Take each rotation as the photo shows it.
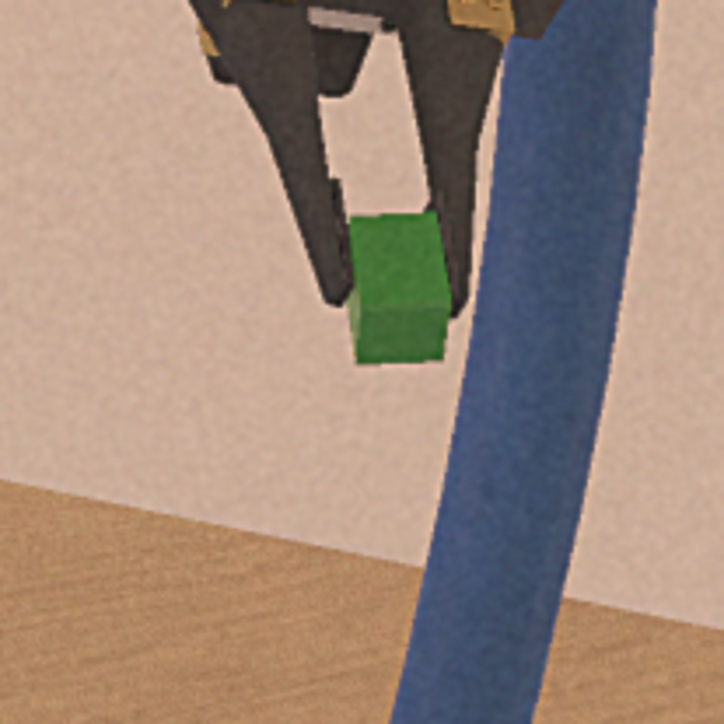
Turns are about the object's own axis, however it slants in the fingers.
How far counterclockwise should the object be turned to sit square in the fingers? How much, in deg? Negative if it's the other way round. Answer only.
-16

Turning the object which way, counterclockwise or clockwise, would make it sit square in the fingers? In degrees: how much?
clockwise, 16°
